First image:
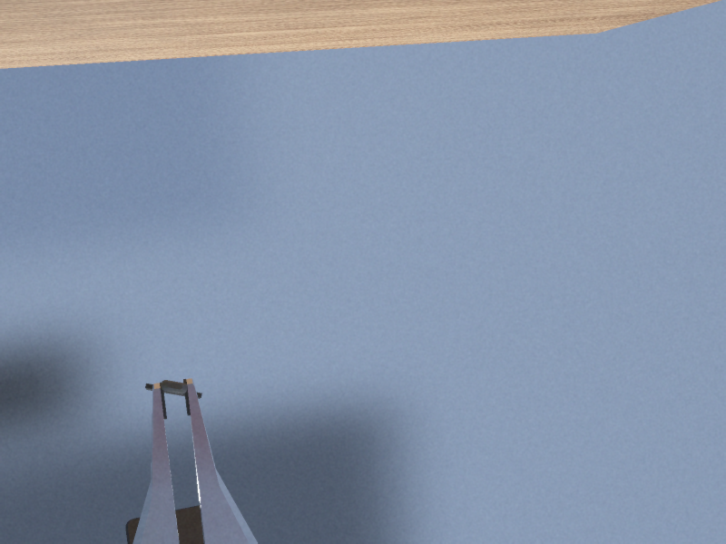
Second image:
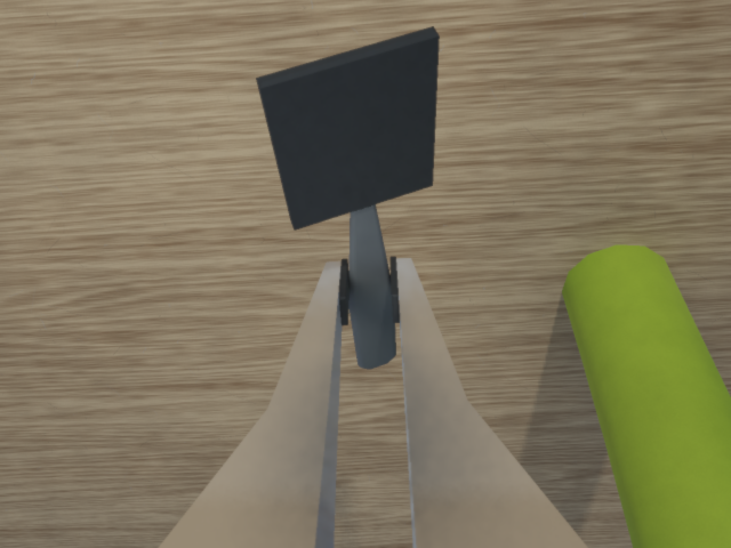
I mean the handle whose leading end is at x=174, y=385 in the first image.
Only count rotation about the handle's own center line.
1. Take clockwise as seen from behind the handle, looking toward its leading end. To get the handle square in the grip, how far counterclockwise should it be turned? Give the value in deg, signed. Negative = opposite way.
-18
